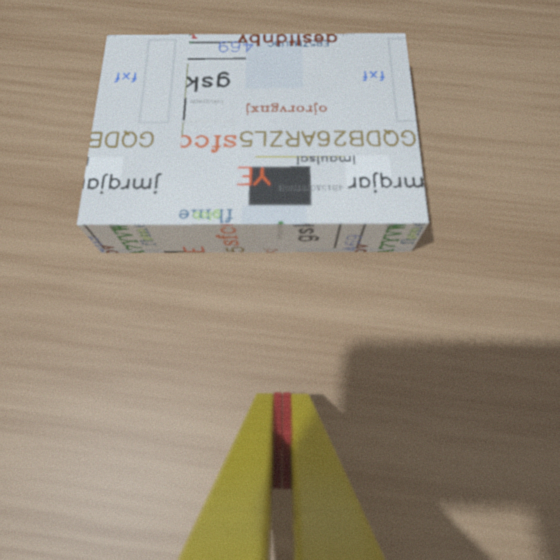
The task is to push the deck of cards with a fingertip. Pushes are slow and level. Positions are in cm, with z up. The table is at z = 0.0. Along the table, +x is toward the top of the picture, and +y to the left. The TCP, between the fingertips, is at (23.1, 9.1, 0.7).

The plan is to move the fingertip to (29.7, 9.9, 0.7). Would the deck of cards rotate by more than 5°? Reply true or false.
false

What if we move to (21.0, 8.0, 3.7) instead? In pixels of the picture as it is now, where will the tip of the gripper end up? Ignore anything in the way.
(356, 551)

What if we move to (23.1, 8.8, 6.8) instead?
(316, 368)

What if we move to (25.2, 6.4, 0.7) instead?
(396, 326)
